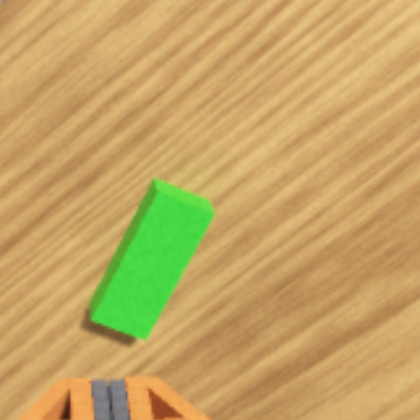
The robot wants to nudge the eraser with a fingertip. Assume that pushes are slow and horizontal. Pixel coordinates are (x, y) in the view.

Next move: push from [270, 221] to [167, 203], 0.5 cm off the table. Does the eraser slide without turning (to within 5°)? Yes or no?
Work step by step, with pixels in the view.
In the view, it goes mostly left.
The center of mass is at [149, 260].
The push's line passes above the center of mass.
Pushing left, above the center of mass, turns it counterclockwise.
Answer: No
